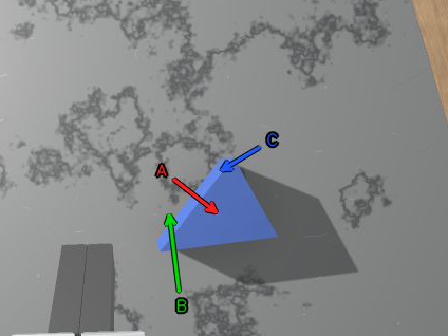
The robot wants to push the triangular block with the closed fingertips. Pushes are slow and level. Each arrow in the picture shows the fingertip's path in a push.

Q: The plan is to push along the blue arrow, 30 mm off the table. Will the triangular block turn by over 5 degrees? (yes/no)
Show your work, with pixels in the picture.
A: The push goes from (259, 147) to (222, 169).
In the picture, it goes mostly left.
The center of mass is at (217, 212).
The push's line passes above the center of mass.
Pushing left, above the center of mass, turns it counterclockwise.
Answer: yes
